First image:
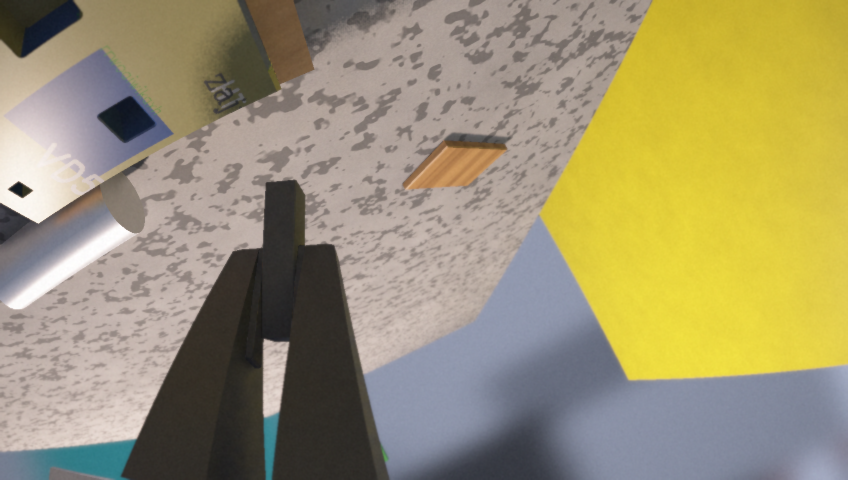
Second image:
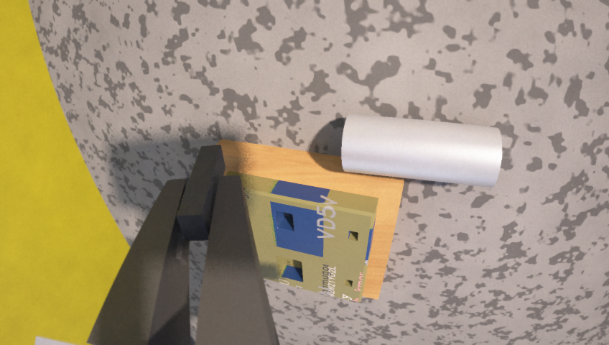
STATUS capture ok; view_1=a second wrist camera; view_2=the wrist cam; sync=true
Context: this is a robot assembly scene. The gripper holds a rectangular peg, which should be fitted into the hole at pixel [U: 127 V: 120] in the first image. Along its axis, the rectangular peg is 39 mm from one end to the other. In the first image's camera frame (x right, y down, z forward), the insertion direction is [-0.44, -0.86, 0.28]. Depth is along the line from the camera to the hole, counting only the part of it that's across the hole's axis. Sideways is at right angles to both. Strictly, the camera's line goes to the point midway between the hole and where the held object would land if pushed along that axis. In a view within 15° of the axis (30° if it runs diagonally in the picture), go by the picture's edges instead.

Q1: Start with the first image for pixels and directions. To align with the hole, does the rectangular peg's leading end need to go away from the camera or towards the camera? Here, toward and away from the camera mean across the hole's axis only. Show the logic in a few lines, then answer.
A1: The first image: tip at (286, 189), hole at (127, 120)
The second image: tip at (213, 157), hole at (284, 221)
Let g be the gap along the axis, d the offset away from the first image's camera, and s the offset to the right in the first image
s ≈ 31.7 mm
In the first image it looks 24.2 mm out along the axis: 0.74 g + 0.66 d - 0.14 s = 24.2
In the second image it looks -8.7 mm out along the axis: 0.77 g - 0.63 d + 0.1 s = -8.7
Solving: g = 10.5 mm, d = 31.6 mm
Answer: towards

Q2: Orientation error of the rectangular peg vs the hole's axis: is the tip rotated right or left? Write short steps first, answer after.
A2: Tip at (286, 189)
30 mm back along its center line: (284, 304)
If it were straight, that would be at (328, 292)
The difference has a component of 44.1 px left
At about 4.1 px/mm, that's 44.1 / 4.1 = 10.8 mm
Its rear end leans asin(10.8 / 30) = 21° that way, so its tip points right
Answer: right

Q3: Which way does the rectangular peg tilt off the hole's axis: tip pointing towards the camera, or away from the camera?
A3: towards

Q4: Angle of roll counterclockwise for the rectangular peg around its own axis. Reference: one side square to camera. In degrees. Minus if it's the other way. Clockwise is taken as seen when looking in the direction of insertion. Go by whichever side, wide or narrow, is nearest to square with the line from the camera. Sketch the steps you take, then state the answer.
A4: Across its tip, its midline runs from (271, 190) to (301, 188)
Square to the camera, that would run from (270, 189) to (301, 190)
So it's rolled about 17° counterclockwise
Answer: 17
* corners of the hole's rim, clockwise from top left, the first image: (97, 116), (130, 96), (156, 124), (124, 142)
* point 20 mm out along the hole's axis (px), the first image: (140, 199)
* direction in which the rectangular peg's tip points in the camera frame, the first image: [-0.07, -0.95, 0.30]
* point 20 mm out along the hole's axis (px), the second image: (267, 253)
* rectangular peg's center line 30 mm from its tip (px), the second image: (198, 209)
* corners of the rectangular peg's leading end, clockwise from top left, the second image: (200, 146), (220, 144), (225, 168), (206, 169)
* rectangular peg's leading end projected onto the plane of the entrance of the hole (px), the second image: (226, 143)
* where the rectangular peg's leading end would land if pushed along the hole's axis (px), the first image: (274, 158)

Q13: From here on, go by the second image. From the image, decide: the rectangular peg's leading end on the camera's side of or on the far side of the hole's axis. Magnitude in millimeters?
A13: camera's side, 19.8 mm
